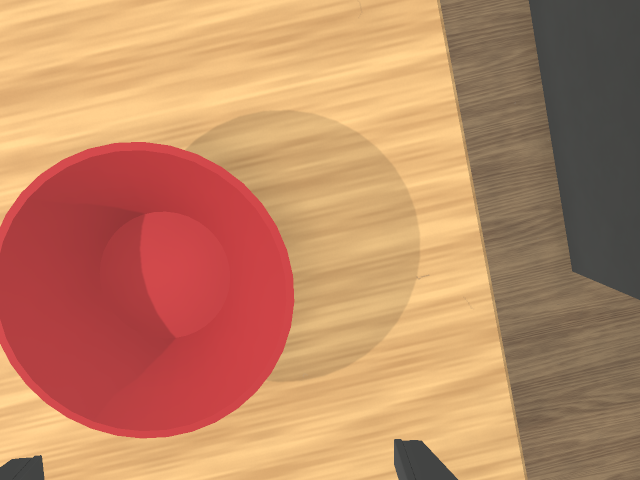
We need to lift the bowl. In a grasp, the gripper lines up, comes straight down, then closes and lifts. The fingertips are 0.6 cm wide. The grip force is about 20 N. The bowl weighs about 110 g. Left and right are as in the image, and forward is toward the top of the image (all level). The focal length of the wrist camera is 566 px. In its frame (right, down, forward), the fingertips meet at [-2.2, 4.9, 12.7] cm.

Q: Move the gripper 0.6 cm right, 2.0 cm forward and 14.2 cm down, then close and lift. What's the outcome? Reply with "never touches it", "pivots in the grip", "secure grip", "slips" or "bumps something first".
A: pivots in the grip

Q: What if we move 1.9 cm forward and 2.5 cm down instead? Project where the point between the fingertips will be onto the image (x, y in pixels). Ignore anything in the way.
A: [232, 341]

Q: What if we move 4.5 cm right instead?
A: [418, 456]

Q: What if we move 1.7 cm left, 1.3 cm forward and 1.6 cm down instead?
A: [159, 376]
